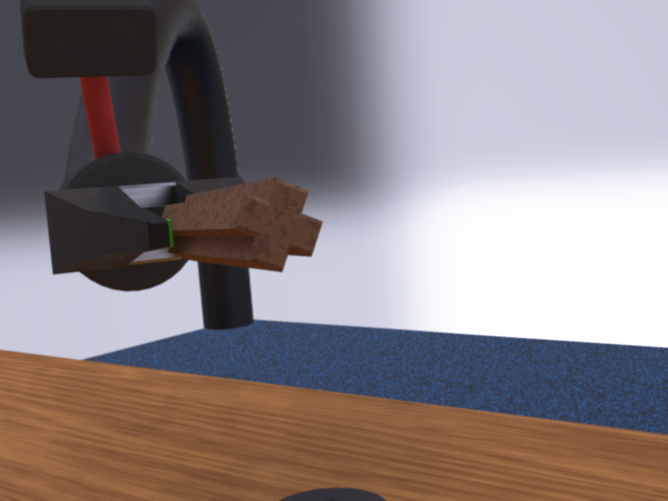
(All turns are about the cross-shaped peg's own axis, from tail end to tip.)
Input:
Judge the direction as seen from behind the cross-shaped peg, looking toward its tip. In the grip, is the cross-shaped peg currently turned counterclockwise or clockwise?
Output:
counterclockwise

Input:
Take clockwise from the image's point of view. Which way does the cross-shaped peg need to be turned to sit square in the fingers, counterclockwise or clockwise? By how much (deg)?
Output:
24° counterclockwise

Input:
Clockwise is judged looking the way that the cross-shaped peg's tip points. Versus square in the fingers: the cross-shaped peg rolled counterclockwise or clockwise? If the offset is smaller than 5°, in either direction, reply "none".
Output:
counterclockwise

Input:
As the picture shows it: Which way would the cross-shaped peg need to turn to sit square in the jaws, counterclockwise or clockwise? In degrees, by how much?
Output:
24° counterclockwise
